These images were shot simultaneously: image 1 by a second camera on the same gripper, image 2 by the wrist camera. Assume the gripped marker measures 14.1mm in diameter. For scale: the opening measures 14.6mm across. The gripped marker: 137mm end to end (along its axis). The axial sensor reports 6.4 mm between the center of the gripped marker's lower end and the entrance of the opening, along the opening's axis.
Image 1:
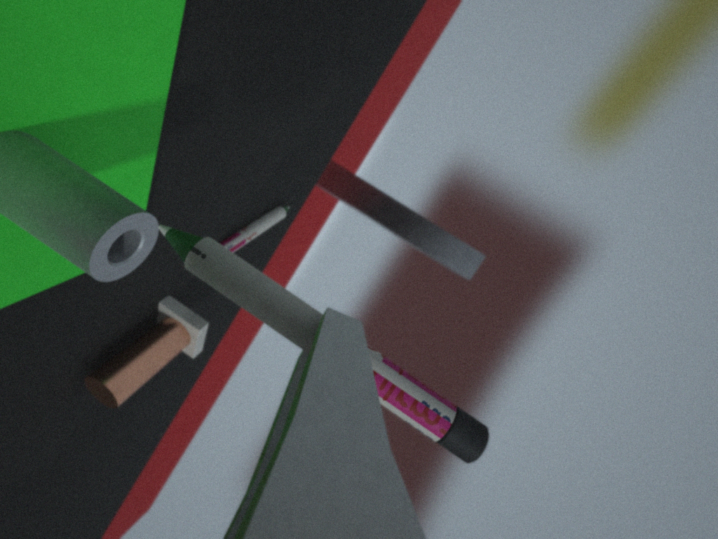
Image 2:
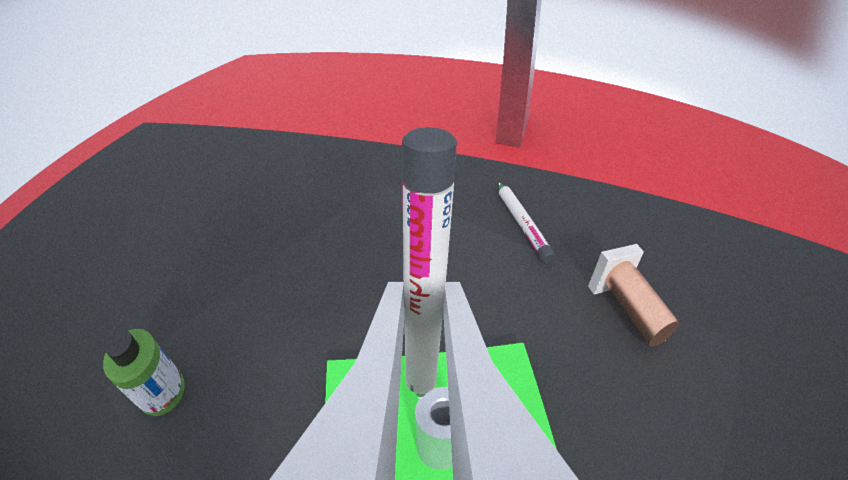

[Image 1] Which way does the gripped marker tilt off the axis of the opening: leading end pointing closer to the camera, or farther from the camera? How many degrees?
Closer, 1°
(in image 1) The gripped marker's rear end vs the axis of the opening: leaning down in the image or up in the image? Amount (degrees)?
Down, 1°
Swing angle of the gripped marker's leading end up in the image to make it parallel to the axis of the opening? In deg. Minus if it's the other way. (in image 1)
-1
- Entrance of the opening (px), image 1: [126, 247]
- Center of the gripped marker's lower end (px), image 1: [159, 226]
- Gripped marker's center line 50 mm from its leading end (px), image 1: [271, 303]
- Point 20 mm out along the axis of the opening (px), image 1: [170, 277]
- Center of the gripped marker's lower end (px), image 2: [420, 397]
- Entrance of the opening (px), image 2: [444, 412]
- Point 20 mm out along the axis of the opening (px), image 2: [446, 394]
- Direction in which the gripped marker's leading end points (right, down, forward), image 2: [-0.02, 0.77, 0.64]
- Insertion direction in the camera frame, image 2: [0.00, 0.76, 0.64]
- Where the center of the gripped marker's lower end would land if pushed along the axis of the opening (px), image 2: [420, 403]
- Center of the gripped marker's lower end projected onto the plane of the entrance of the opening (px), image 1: [145, 217]
